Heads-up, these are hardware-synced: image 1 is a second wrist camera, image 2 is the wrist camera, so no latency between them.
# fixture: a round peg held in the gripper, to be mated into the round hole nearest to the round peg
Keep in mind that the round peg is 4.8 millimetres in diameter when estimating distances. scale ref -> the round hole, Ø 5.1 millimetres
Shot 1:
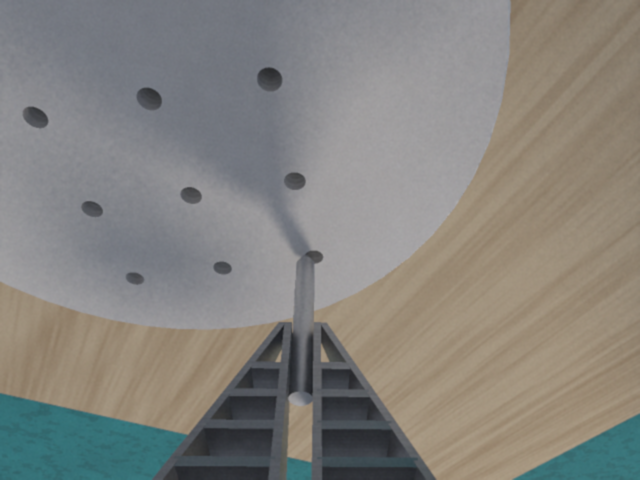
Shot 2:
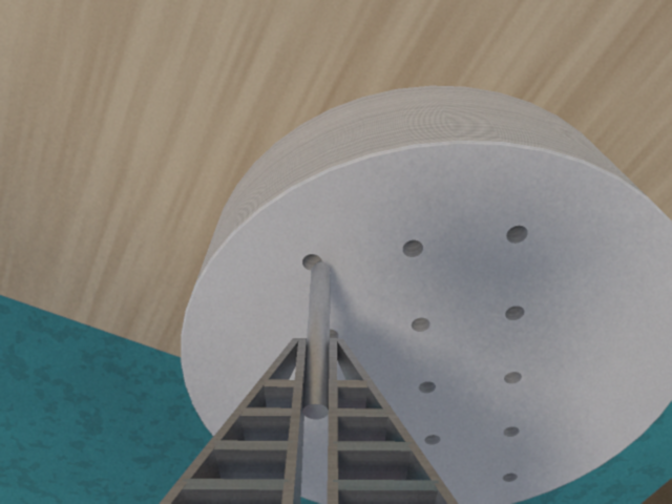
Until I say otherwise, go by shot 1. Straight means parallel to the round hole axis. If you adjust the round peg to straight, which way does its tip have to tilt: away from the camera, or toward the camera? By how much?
Toward the camera, 5 degrees
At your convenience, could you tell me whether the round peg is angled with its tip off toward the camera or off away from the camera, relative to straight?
Away
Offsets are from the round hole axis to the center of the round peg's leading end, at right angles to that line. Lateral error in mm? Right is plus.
-2.1 mm
